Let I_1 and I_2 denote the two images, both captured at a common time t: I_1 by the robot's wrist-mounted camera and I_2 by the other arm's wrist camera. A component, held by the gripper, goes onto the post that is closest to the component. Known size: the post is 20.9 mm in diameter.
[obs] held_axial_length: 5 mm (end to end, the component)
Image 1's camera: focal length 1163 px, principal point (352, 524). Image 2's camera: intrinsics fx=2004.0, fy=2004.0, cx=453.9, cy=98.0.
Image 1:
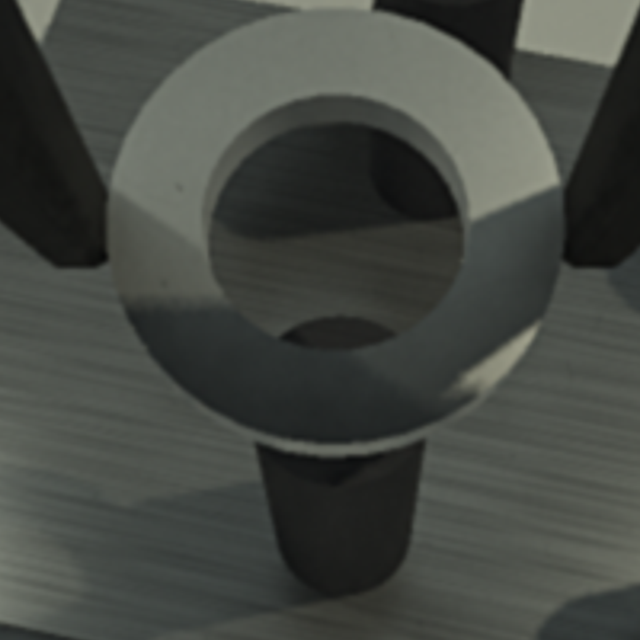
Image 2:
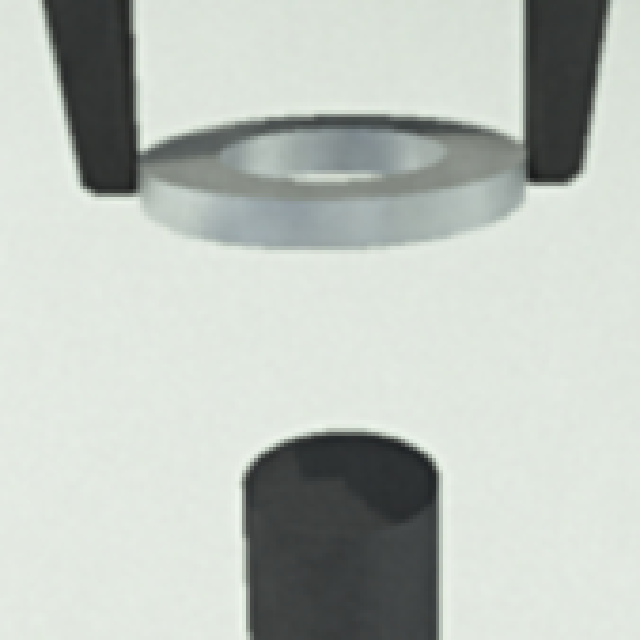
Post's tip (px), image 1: (339, 398)
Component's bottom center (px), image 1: (336, 241)
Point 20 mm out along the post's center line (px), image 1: (336, 314)
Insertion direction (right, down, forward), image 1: [0.00, 0.30, 0.95]
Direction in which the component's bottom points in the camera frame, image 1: [0.00, 0.14, 0.99]
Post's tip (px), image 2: (341, 480)
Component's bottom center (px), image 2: (334, 199)
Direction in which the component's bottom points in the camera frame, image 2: [0.01, 0.98, 0.20]
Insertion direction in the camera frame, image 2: [0.00, 0.93, 0.36]
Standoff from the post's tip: 32.3 mm
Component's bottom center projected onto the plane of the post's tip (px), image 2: (339, 483)
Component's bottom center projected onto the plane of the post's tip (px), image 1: (340, 394)
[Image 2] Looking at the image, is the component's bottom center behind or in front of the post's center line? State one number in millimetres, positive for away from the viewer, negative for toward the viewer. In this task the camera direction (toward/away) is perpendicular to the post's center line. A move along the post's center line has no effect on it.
-0.6
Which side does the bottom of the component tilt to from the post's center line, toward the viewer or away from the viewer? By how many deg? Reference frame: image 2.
9.6 degrees toward
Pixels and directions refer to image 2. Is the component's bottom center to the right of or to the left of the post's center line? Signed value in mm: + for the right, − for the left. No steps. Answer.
-0.2
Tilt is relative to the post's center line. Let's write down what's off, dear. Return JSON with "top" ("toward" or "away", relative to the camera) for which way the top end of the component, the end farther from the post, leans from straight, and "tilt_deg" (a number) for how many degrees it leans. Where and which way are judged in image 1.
{"top": "toward", "tilt_deg": 9.6}
